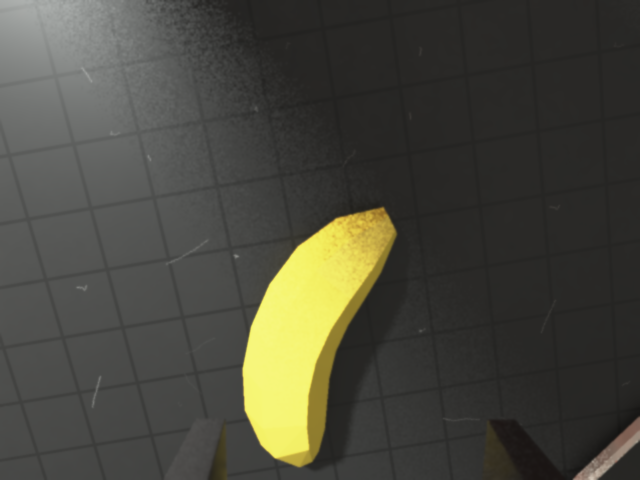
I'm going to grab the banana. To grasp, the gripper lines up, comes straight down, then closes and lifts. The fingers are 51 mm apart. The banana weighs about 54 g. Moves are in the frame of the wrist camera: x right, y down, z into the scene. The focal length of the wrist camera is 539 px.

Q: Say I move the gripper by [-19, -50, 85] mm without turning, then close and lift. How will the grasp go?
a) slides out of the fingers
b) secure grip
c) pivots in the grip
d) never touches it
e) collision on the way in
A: e
